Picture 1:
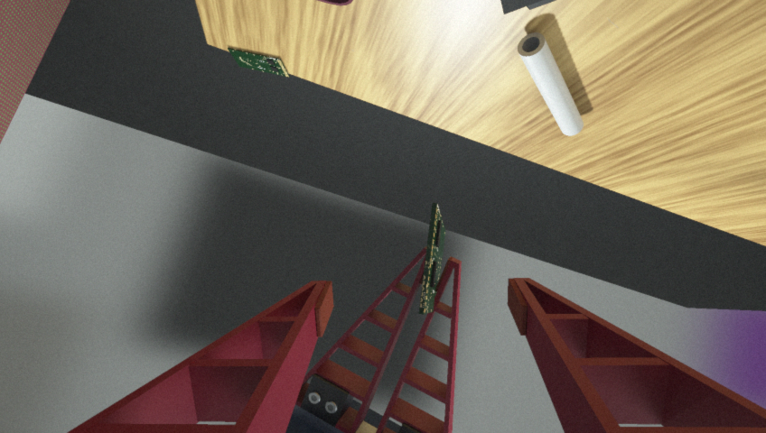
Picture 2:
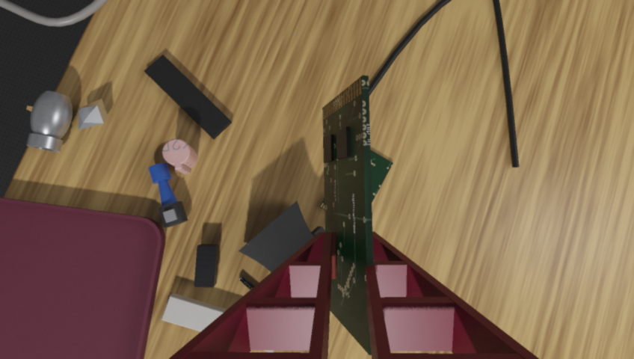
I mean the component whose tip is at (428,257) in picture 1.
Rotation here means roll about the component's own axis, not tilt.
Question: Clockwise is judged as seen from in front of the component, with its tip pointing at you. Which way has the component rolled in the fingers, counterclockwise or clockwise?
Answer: Counterclockwise
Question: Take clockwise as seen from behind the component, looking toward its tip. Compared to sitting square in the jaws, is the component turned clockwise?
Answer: Yes
